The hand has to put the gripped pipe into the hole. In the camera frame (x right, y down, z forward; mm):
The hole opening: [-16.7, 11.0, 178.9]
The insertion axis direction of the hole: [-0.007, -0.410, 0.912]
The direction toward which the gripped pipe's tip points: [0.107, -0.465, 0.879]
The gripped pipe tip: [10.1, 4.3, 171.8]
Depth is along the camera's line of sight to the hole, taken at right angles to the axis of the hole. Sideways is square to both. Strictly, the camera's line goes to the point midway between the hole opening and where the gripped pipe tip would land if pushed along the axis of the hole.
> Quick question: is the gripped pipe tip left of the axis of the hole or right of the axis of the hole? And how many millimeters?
Right, 26.5 mm

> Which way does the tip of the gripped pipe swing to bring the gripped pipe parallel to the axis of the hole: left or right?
Left

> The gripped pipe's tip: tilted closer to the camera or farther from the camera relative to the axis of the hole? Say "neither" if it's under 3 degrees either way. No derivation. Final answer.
Closer

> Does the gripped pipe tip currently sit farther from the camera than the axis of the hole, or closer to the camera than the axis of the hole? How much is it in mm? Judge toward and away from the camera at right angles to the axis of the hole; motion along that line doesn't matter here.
Closer, 9.8 mm
